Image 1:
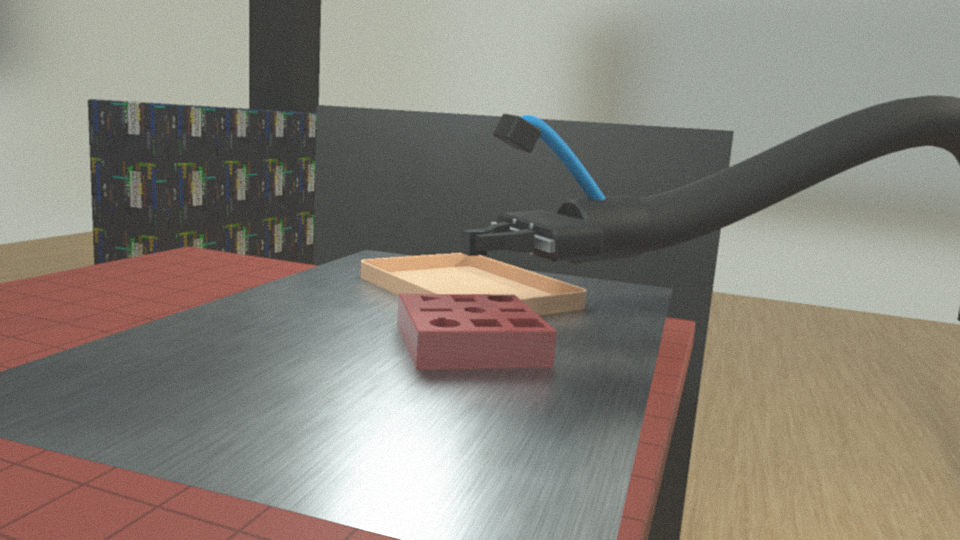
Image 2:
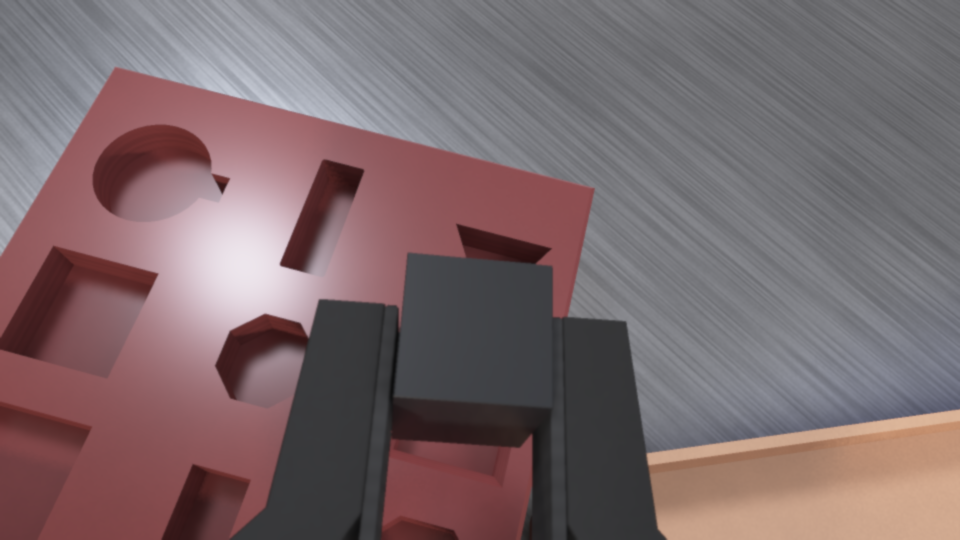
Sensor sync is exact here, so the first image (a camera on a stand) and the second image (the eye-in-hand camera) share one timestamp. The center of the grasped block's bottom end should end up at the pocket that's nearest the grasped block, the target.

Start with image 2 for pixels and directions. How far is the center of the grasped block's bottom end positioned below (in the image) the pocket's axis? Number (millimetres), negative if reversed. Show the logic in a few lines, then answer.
Bottom at [459, 381], pocket at [457, 410]
Gap along the axis ≈ 42.7 mm
Pushed straight in, it lands at [449, 438]
Its miss has a component of 28.0 px toward the bottom of the picture
Scale that way ≈ 4.95 px/mm
Offset = 28.0 / 4.95 = 5.7 mm
So: 5.7

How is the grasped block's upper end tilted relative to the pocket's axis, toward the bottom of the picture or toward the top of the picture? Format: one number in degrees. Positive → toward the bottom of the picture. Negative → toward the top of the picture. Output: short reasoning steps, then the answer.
Bottom at [459, 381]
20 mm back along its center line: [475, 333]
If it were straight, that would be at [467, 336]
The difference has a component of 3.4 px toward the top of the picture
At about 7.89 px/mm, that's 3.4 / 7.89 = 0.4 mm
Its upper end leans asin(0.4 / 20) = 1° that way, so its bottom points toward the bottom of the picture
So: -1

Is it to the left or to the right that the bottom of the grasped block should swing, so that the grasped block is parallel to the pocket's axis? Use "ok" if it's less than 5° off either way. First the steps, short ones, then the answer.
Bottom at [459, 381]
20 mm back along its center line: [475, 333]
If it were straight, that would be at [467, 336]
The difference has a component of 8.3 px to the right
At about 8.3 px/mm, that's 8.3 / 8.3 = 1.0 mm
Its upper end leans asin(1.0 / 20) = 3° that way, so its bottom points to the left
So: ok

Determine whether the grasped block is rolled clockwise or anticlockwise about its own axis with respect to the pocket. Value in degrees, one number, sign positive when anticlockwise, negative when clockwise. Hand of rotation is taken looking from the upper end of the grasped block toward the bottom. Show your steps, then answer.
Across its bottom, its midline runs from [397, 376] to [520, 386]
Matched to the pocket, that would run from [399, 364] to [519, 398]
So it's rolled about 12° anticlockwise
So: 12

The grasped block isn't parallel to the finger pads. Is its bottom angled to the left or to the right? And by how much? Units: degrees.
Left, 2°
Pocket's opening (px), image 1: [465, 298]
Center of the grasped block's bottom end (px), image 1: [473, 254]
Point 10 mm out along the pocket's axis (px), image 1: [465, 288]
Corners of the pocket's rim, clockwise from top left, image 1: [452, 295], [473, 295], [478, 301], [456, 301]
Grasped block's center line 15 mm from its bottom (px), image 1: [474, 238]
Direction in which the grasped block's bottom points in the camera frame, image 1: [-0.02, 0.99, 0.16]
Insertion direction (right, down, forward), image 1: [-0.06, 0.98, 0.19]
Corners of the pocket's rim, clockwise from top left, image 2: [422, 350], [518, 375], [494, 475], [392, 447]
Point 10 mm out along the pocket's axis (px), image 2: [459, 398]
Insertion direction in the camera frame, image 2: [-0.07, 0.41, 0.91]
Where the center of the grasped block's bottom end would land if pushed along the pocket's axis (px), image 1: [471, 298]
